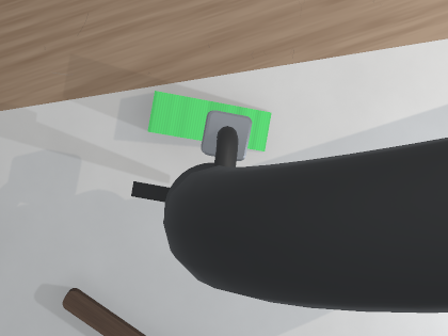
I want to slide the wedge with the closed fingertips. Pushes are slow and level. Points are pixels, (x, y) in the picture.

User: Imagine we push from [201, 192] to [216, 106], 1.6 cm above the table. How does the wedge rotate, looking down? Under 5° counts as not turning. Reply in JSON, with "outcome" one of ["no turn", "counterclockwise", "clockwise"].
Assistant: {"outcome": "counterclockwise"}
